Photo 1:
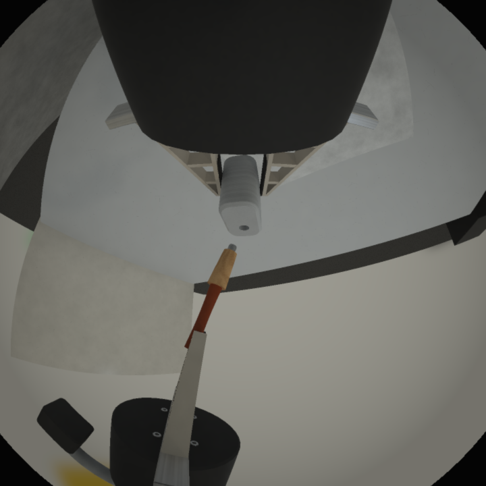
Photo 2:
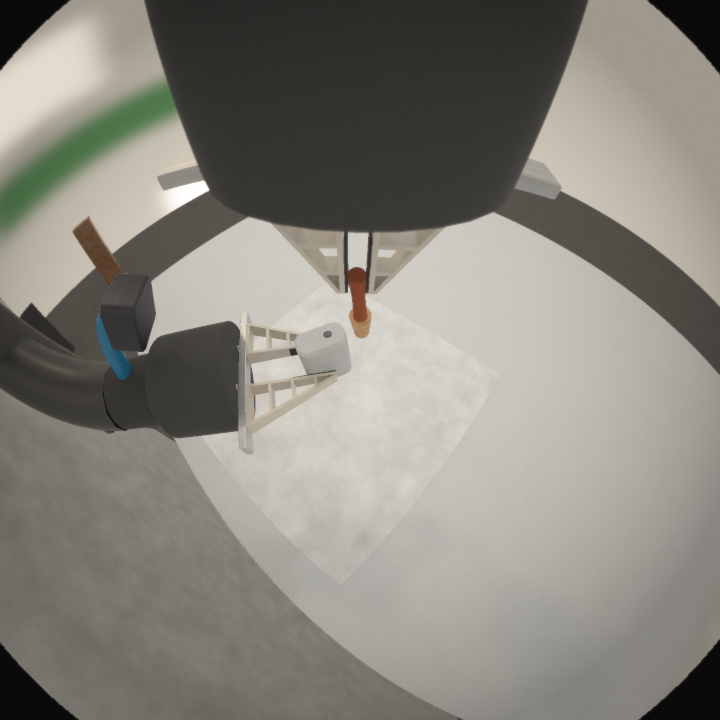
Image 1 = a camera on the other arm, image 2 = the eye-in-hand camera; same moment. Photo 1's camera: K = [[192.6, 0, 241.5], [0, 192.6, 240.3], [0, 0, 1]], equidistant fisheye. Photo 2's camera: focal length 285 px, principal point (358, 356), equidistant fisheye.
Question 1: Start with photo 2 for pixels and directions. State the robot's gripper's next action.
Tilt the grasped part's tail end 18° away from the camera, pivoting on its tip. Move the grasped part 22.2 mm left and 6.0 mm away from the camera. Then push it straight in.
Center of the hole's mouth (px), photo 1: (243, 228)
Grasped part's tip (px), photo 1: (233, 245)
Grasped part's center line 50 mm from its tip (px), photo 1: (204, 314)
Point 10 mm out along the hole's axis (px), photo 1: (243, 243)
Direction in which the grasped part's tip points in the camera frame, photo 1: [0.33, -0.82, 0.46]
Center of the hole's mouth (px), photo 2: (327, 334)
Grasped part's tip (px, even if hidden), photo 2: (361, 334)
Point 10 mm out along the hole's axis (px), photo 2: (325, 324)
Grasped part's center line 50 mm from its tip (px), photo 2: (358, 300)
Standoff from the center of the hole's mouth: 1.5 mm
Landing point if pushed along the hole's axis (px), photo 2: (362, 335)
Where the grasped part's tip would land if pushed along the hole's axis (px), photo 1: (233, 243)
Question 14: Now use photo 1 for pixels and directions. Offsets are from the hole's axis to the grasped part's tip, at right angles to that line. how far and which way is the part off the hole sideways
6.5 mm left
